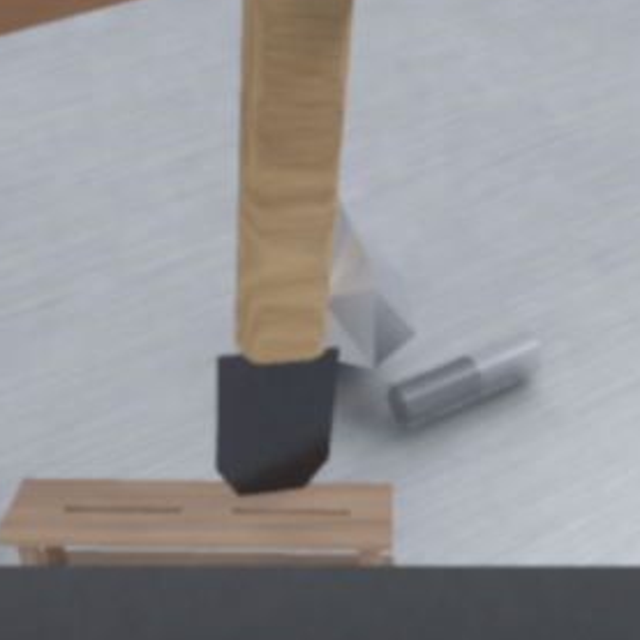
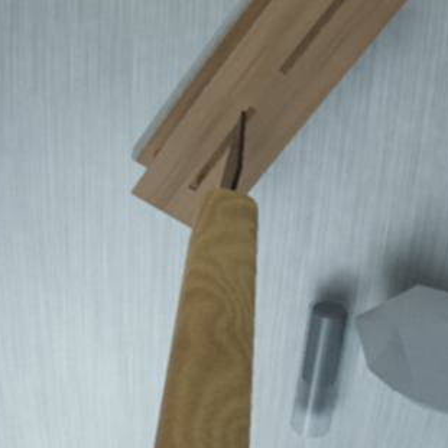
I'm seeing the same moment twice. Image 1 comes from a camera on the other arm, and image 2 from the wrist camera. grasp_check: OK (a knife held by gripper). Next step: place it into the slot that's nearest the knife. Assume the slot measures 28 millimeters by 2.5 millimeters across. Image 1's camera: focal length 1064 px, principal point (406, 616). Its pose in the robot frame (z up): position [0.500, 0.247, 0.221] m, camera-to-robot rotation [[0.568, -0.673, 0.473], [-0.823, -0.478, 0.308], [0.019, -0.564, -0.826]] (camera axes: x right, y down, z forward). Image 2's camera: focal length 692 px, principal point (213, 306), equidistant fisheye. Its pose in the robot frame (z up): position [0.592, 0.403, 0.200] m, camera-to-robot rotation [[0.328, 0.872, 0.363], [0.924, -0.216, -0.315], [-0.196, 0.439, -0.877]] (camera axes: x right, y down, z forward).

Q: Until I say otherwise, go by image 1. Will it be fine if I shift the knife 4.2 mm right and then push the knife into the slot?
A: No. Tilt the knife's tail end 6° left and 4° farther from the camera, pivoting on its tip. Twist it 22° clockwise, as seen from its tail end. Then make that move, and slide it straight in.
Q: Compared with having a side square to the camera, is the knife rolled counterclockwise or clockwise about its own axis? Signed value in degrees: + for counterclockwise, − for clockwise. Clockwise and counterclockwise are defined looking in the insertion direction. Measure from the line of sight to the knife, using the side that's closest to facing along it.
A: 18
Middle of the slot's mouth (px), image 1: (291, 511)
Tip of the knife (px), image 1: (271, 492)
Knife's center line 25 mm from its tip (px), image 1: (276, 399)
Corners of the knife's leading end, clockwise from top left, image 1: (239, 495), (303, 487), (303, 488), (239, 496)
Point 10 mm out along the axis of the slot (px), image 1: (289, 475)
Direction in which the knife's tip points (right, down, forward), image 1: [-0.13, 0.73, 0.67]
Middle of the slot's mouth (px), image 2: (222, 149)
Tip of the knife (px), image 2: (231, 145)
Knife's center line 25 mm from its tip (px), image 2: (226, 195)
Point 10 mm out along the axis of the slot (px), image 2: (223, 165)
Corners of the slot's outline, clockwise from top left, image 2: (250, 105), (258, 111), (195, 191), (187, 187)
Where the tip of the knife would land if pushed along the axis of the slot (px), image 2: (230, 136)
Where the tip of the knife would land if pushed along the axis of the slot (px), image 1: (273, 512)
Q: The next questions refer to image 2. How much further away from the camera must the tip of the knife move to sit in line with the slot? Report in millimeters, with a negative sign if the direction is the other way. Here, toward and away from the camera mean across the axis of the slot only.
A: 3.3
